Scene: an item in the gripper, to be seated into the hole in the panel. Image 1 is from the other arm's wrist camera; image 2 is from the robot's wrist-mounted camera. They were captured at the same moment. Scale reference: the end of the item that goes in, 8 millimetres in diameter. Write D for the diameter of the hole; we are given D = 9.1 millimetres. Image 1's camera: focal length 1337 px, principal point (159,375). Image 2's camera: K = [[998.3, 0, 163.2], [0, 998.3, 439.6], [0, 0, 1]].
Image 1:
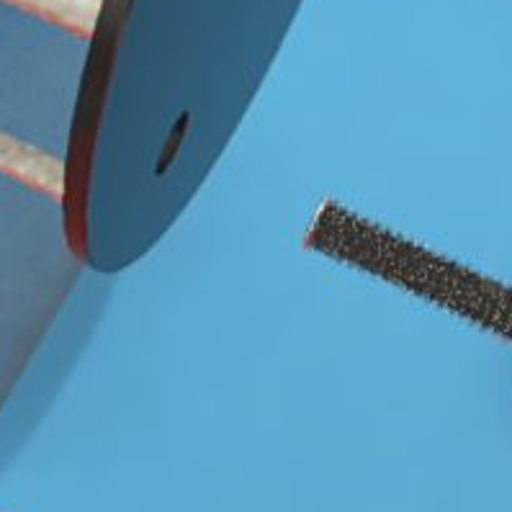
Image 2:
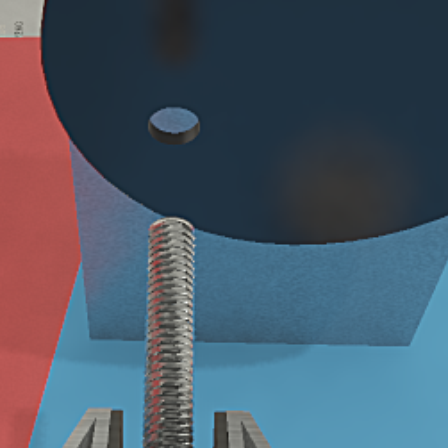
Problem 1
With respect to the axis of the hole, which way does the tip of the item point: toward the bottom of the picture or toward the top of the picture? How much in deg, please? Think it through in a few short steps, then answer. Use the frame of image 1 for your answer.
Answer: Tip at (313,221)
20 mm back along its center line: (457,288)
If it were straight, that would be at (457,289)
The difference has a component of 0.5 px toward the top of the picture
At about 8.07 px/mm, that's 0.5 / 8.07 = 0.1 mm
Its back end leans asin(0.1 / 20) = 0° that way
Final answer: 0°
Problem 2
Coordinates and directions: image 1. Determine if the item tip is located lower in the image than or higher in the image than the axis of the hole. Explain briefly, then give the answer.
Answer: Tip at (313,221), hole at (172,144)
Gap along the axis ≈ 20.4 mm
Pushed straight in, it lands at (171,153)
Its miss has a component of 8.9 px toward the bottom of the picture
Scale that way ≈ 7.86 px/mm
Offset = 8.9 / 7.86 = 1.1 mm
Final answer: lower
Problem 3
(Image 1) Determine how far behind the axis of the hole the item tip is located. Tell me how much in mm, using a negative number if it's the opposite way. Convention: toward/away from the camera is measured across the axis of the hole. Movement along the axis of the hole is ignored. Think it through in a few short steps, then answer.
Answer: Image 1: tip at (313,221), hole at (172,144)
Image 2: tip at (171,230), hole at (174,126)
Let g be the gap along the axis, d the offset away from image 1's camera, and s the offset downward in image 1
s ≈ 1.1 mm
In image 1 it looks 20.4 mm out along the axis: 0.98 g + 0.2 d = 20.4
In image 2 it looks 16.6 mm out along the axis: 0.73 g + 0.62 d + 0.29 s = 16.6
Solving: g = 20.3 mm, d = 2.3 mm
Final answer: 2.3
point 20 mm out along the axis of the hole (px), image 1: (313,210)
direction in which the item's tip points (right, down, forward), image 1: [-0.89, -0.44, 0.14]
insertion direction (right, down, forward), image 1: [-0.89, -0.44, 0.14]
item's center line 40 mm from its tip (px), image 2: (168,444)
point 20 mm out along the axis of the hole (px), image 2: (172,218)
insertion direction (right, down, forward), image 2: [0.02, -0.90, 0.44]
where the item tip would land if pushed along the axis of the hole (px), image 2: (173,137)
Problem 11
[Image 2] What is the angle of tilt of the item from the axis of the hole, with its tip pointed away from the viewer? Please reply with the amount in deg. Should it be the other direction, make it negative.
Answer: 0
